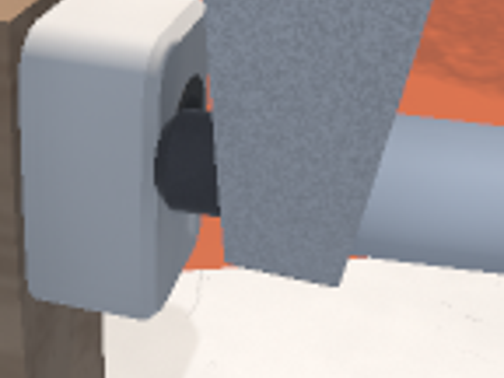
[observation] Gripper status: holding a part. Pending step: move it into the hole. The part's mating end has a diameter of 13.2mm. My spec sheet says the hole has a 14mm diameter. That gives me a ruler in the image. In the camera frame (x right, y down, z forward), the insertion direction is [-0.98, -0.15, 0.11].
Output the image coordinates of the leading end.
(164, 157)

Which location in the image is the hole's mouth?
(186, 141)

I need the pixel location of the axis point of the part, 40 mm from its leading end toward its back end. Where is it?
(478, 197)

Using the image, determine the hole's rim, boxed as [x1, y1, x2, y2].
[172, 92, 200, 191]

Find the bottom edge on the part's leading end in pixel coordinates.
(159, 193)

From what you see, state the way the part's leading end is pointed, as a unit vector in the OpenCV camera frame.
[-0.99, -0.12, 0.10]

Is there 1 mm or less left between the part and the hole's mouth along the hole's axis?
yes

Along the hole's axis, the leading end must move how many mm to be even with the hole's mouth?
0.3 mm

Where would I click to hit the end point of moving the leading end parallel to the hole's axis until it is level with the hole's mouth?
(161, 157)

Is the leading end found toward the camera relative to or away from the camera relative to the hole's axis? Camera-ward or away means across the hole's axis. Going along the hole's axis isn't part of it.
toward

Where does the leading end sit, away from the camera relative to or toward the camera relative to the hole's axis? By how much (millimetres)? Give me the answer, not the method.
toward, 12.5 mm

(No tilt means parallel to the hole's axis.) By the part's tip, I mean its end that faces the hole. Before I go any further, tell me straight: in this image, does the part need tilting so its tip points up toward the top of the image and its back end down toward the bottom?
Yes
